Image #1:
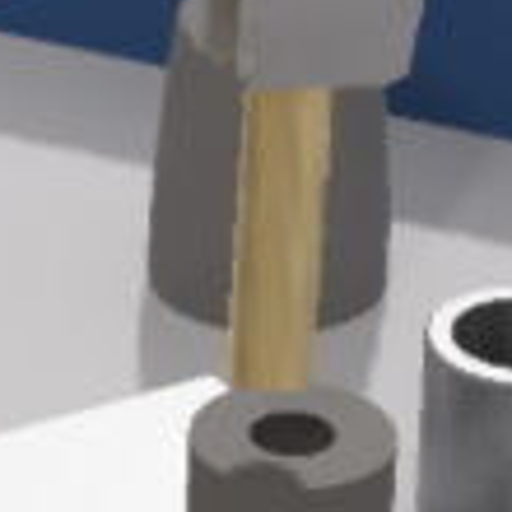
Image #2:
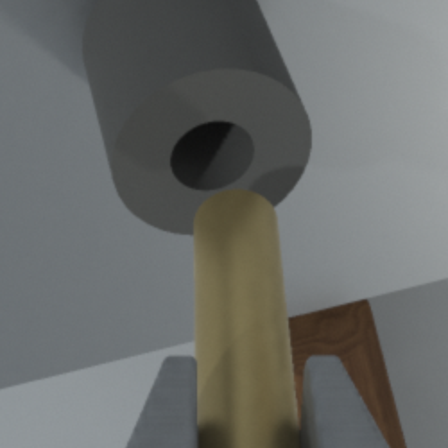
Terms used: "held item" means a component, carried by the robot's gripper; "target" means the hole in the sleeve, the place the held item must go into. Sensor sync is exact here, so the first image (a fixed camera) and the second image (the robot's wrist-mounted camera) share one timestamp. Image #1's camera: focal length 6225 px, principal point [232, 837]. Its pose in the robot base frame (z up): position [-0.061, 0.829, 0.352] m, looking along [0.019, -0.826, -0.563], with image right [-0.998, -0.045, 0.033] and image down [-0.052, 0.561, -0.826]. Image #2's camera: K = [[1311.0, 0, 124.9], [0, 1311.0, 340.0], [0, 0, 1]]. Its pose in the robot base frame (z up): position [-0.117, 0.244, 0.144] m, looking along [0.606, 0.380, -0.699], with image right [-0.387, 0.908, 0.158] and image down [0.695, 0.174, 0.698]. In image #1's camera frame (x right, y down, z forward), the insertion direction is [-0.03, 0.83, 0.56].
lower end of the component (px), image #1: [268, 378]
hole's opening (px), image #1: [292, 433]
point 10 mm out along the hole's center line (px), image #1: [296, 345]
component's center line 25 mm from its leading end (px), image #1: [286, 130]
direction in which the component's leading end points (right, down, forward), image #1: [-0.07, 0.93, 0.37]
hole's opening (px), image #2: [212, 156]
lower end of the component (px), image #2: [235, 225]
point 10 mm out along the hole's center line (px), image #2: [233, 218]
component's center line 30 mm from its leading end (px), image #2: [247, 428]
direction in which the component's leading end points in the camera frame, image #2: [0.03, -0.63, 0.78]
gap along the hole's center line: 7.4 mm
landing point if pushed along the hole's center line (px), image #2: [220, 180]
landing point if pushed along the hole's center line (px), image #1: [266, 443]
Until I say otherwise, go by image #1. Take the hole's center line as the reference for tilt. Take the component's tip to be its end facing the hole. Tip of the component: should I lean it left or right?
Right.
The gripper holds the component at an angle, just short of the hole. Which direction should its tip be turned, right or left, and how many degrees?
Right, 2 degrees
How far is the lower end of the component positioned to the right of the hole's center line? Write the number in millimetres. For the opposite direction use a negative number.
-2.5
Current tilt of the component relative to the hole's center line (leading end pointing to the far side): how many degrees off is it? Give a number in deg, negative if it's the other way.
-13
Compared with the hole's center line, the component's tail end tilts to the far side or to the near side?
far side
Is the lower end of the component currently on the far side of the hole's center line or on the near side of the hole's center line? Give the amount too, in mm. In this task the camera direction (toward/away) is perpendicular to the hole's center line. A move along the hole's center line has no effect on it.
near side, 2.1 mm
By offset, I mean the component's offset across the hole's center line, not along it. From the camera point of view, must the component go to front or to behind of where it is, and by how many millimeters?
To behind, 2.1 mm
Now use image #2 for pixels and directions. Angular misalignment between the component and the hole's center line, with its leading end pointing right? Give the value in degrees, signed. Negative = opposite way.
9
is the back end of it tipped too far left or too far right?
left
